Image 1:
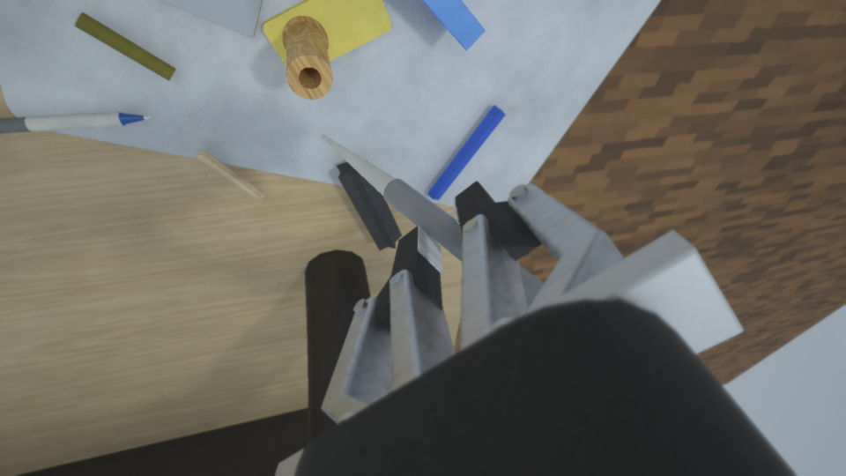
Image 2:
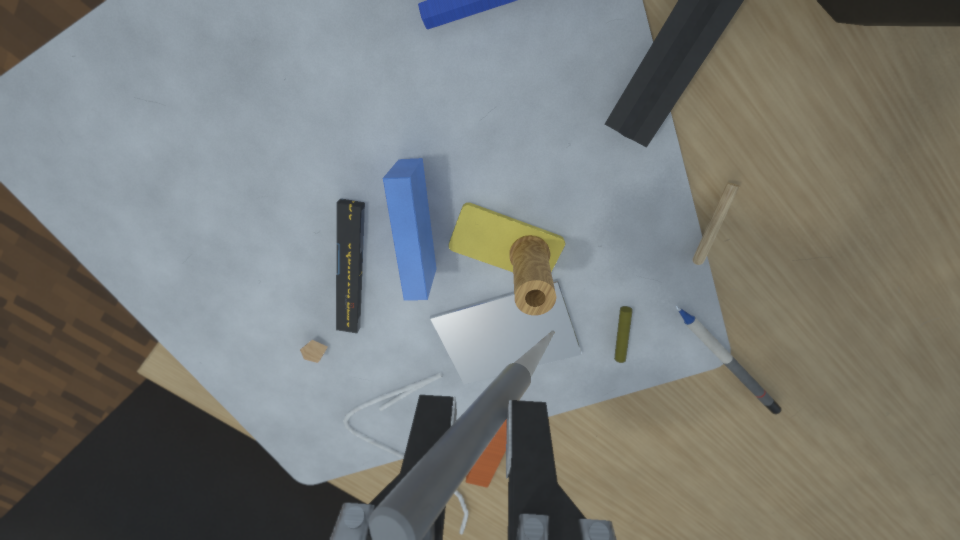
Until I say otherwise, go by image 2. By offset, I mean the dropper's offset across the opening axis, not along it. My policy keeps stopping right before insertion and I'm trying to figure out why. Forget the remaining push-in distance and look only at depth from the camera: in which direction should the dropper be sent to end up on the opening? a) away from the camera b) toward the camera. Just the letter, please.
a
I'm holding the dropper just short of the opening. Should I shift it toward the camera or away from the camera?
I should shift it away from the camera.
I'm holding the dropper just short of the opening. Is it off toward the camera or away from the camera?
It's off toward the camera.
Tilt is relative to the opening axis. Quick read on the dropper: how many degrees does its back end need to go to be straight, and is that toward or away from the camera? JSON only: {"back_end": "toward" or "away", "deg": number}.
{"back_end": "away", "deg": 21}
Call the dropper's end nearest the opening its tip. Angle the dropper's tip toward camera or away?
toward
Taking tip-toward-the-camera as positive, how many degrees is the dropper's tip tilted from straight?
-21 degrees
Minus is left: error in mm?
6.2 mm
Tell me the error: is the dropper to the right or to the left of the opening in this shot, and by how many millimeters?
To the right, 6.2 millimeters
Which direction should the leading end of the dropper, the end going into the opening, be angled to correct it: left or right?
left
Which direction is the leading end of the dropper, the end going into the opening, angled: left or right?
right
